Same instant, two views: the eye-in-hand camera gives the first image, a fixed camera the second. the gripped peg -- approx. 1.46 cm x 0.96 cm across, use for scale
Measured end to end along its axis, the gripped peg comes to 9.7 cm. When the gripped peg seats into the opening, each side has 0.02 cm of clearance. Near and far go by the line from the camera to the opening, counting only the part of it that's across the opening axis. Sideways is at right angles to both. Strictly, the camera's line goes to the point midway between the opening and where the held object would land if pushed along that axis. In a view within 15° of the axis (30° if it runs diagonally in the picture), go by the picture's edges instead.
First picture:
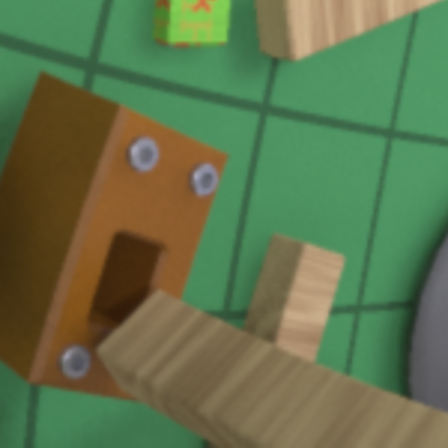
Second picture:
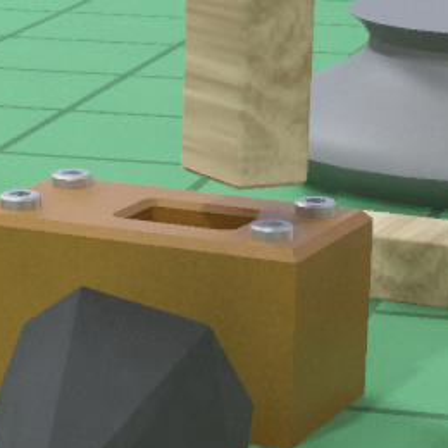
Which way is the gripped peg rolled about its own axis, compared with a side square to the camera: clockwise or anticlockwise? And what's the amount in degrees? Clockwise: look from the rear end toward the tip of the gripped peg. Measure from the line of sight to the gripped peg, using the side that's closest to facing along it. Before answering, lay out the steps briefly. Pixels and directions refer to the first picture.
Across its tip, its midline runs from (109, 367) to (166, 310)
Square to the camera, that would run from (119, 376) to (157, 301)
So it's rolled about 23° clockwise
Final answer: clockwise, 23 degrees
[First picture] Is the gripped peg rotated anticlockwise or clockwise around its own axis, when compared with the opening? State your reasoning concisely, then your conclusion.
Across its tip, its midline runs from (109, 367) to (166, 310)
Matched to the opening, that would run from (126, 378) to (150, 298)
So it's rolled about 37° clockwise
Final answer: clockwise
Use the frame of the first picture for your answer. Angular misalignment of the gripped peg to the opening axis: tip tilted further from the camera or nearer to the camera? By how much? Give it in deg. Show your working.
If it were straight, the gripped peg would be seen about 45° from end-on
It's seen about 47° from end-on
Its rear end leans 47 - 45 = 2° further from the camera, so its tip points nearer to the camera
Final answer: nearer, 2 degrees
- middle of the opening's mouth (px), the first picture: (128, 285)
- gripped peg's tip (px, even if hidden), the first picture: (138, 338)
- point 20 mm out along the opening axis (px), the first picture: (219, 334)
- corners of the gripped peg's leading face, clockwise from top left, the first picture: (97, 348), (156, 292), (177, 329), (121, 385)
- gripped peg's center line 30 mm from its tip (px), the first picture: (295, 420)
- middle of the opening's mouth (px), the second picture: (189, 213)
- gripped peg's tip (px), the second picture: (243, 178)
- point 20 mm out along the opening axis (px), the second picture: (192, 44)
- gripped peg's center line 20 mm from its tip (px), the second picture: (249, 3)
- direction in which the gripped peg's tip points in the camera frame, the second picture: [-0.02, 0.92, 0.39]
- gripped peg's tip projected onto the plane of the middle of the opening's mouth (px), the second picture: (242, 218)
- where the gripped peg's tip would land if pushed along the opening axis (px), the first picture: (118, 326)
